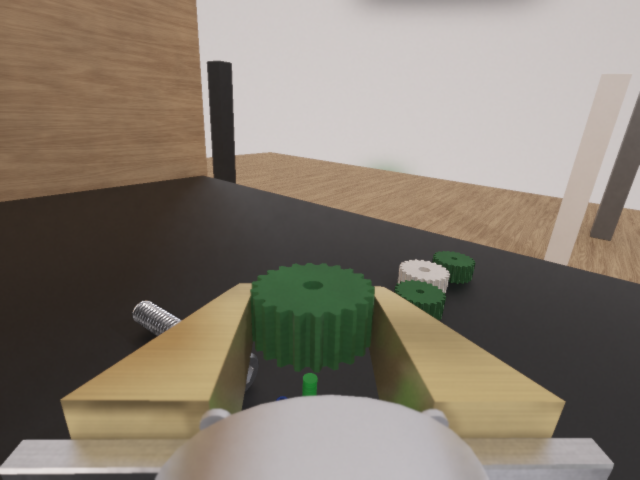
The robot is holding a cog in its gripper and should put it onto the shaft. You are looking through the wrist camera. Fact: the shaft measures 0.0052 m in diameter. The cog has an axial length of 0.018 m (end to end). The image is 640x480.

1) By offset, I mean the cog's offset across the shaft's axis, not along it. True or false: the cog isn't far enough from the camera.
True
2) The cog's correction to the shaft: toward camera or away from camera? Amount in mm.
Away from camera, 1.2 mm.
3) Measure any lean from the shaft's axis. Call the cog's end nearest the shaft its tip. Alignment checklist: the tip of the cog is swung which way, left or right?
right
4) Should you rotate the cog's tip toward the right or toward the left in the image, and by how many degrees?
Toward the left, 2°
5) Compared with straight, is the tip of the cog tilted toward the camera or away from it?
The tip is tilted 3° toward the camera.
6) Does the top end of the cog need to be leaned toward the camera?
Yes
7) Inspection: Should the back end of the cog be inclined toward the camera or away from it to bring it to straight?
The back end should be inclined 3° toward the camera.
